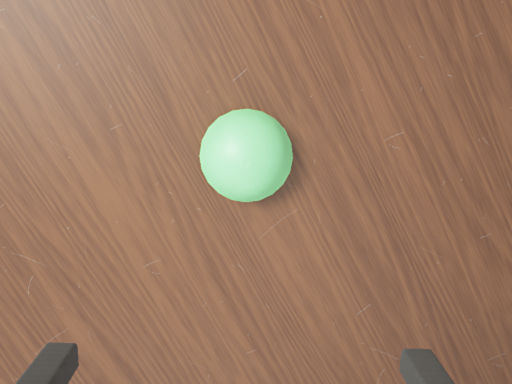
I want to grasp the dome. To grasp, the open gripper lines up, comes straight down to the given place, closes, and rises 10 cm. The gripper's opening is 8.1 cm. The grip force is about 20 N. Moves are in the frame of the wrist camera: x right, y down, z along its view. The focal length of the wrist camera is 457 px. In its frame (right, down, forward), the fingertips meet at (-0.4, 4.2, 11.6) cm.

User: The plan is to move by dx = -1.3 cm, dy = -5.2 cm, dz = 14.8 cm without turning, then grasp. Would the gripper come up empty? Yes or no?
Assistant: Yes
